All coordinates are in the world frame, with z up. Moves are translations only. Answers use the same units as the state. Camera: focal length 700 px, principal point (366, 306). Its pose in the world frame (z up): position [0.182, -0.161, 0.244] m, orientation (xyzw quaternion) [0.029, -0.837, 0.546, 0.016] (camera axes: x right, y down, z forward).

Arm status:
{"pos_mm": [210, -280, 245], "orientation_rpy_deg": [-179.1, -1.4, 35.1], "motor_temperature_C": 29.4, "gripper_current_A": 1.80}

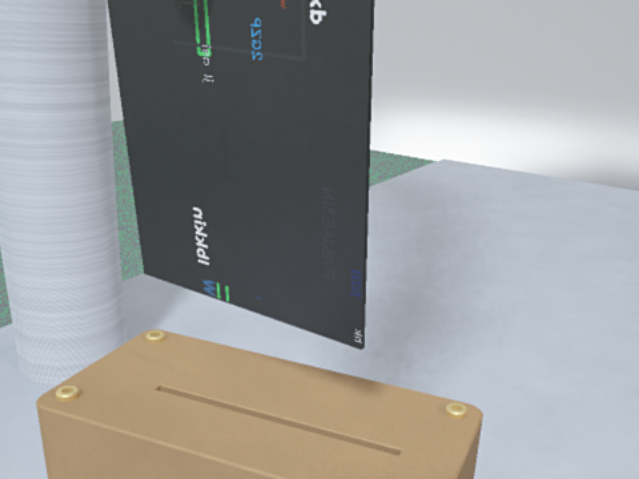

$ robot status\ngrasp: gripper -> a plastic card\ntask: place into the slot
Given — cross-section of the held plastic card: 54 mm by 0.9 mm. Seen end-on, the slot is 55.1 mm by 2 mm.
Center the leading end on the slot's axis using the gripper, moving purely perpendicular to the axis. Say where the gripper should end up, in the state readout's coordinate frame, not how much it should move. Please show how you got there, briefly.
Now at [210, -280, 245]
Move by [-6, 2, 0]
x: 210 - 6 = 204
y: -280 + 2 = -278
z: 245 + 0 = 245
So: [204, -278, 245]
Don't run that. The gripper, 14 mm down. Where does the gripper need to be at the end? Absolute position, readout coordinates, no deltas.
[210, -280, 231]
